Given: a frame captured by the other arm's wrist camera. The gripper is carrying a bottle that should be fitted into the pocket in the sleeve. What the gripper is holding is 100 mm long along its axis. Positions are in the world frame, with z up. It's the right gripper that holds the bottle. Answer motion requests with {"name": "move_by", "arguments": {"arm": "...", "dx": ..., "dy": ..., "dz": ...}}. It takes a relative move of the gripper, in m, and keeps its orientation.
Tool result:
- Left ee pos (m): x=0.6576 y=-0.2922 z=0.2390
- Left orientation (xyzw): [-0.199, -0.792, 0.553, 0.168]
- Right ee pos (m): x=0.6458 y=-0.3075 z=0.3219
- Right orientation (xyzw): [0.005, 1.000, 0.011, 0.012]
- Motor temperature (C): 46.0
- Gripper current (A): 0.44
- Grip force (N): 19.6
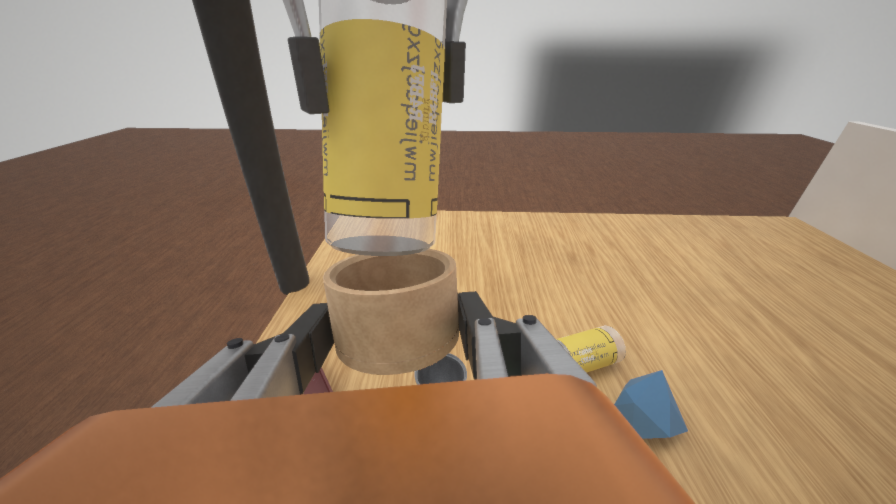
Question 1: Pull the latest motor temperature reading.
46.0 C
